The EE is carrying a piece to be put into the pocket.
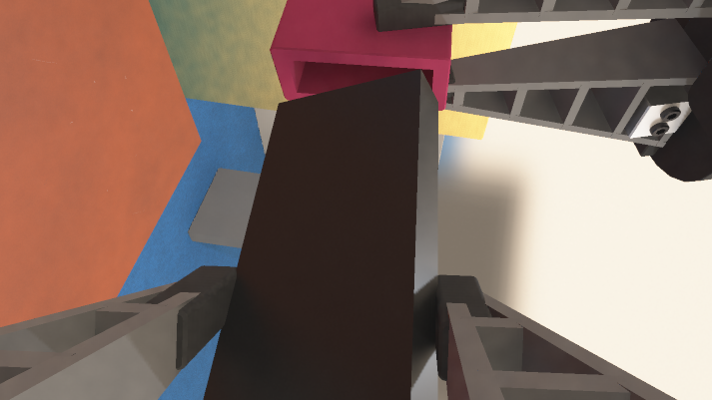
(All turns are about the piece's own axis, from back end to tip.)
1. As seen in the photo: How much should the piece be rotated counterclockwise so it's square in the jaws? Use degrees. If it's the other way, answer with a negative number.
-22

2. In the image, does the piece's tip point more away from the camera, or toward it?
Away

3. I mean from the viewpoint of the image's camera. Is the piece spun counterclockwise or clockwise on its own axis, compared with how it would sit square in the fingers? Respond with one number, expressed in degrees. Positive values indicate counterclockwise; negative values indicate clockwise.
+22
